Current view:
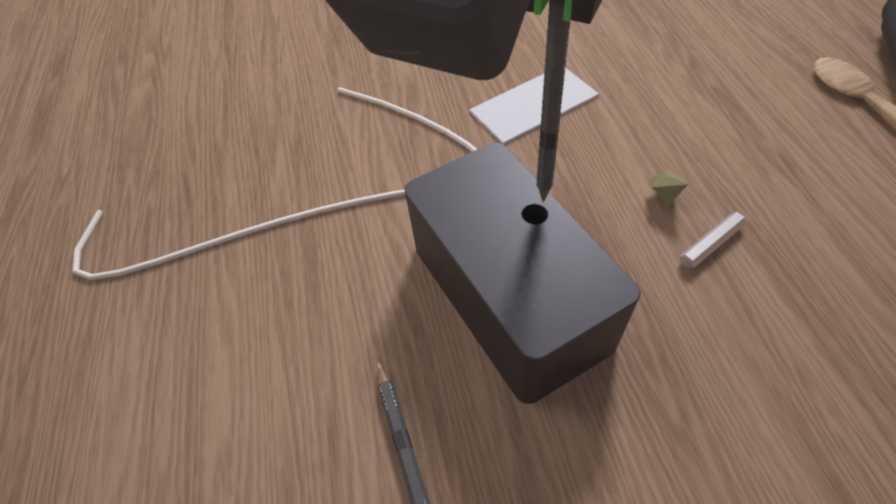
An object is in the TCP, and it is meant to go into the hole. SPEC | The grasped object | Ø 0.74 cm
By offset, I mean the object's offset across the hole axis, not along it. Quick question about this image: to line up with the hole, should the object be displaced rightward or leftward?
It should be displaced leftward.
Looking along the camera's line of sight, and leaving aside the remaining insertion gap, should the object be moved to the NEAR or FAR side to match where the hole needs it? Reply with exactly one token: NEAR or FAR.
NEAR
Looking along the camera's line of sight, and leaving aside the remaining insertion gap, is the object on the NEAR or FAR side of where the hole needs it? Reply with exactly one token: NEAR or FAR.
FAR
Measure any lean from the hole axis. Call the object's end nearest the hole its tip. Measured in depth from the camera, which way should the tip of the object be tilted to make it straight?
Away from the camera
